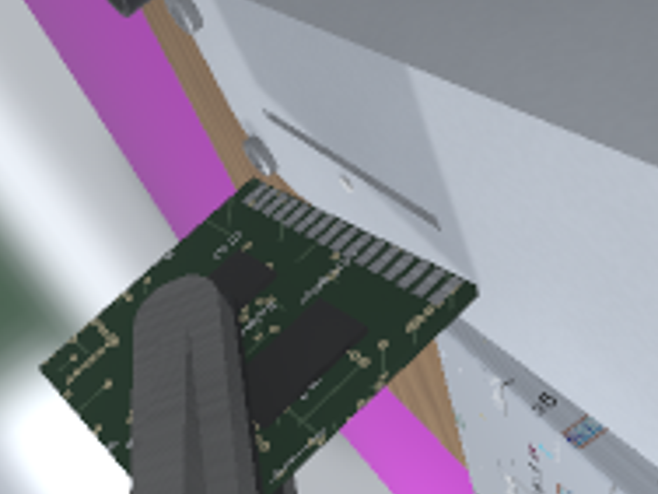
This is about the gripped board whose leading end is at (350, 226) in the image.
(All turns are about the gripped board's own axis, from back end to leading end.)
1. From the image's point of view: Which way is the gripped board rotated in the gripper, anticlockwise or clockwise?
clockwise
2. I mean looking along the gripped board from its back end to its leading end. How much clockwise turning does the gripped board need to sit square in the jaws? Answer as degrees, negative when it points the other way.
-3
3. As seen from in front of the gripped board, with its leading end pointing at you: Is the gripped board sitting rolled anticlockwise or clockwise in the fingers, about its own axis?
anticlockwise
